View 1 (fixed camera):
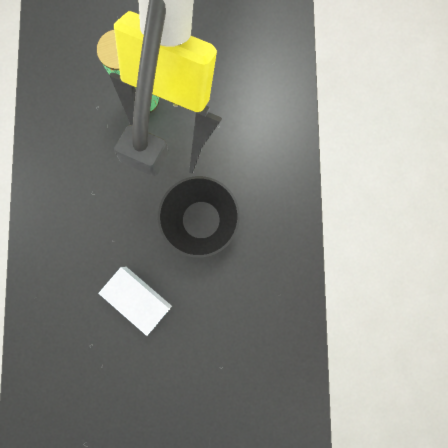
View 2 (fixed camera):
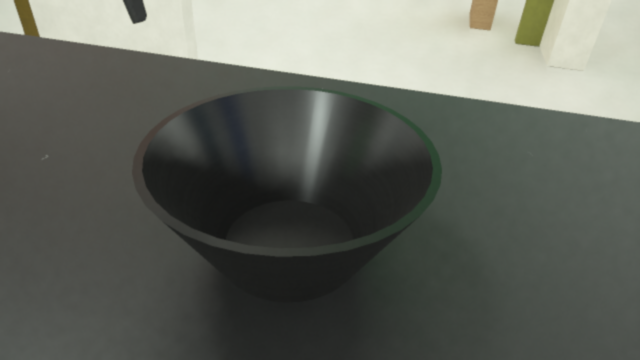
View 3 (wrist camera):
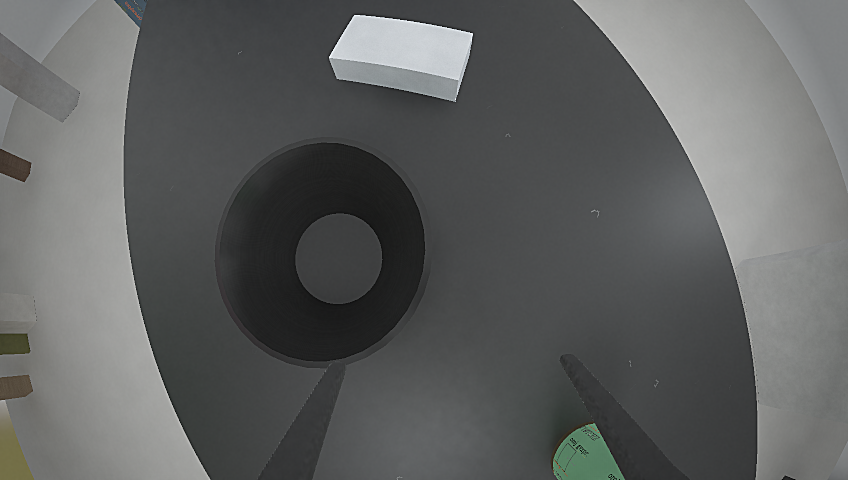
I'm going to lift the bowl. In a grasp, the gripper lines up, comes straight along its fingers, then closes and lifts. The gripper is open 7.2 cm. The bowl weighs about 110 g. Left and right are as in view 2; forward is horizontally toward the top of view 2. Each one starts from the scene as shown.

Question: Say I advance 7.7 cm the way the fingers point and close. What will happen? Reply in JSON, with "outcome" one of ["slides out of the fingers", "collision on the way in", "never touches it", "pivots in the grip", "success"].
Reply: {"outcome": "pivots in the grip"}

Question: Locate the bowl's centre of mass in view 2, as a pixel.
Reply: (290, 206)

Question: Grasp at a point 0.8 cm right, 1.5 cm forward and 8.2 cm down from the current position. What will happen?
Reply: The fingers miss it, and close on air.

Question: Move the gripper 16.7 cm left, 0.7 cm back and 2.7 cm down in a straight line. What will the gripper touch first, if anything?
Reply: The can

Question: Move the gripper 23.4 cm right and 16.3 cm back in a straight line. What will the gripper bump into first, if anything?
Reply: Nothing
